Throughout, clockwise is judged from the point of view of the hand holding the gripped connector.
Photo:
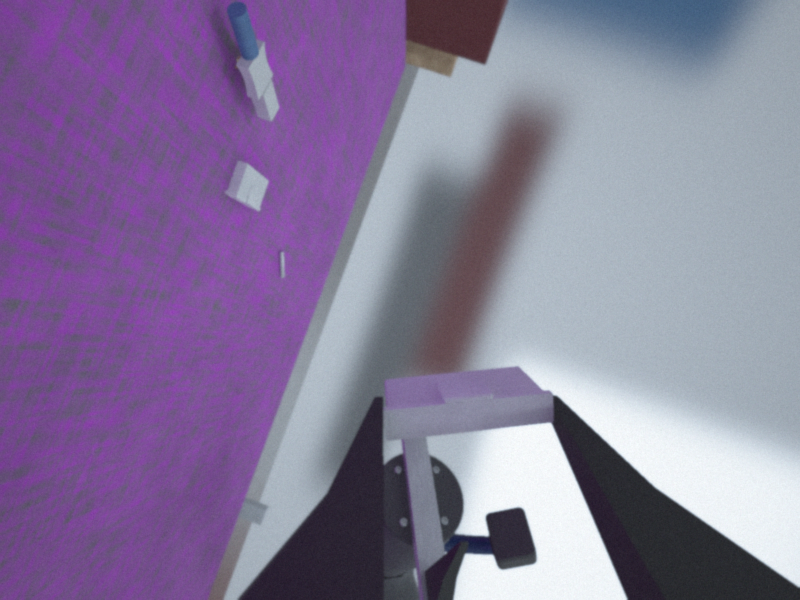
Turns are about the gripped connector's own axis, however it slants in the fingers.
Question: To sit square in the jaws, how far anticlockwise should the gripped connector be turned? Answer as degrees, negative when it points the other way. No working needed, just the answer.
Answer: -5
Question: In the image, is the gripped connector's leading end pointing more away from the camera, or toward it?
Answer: Away
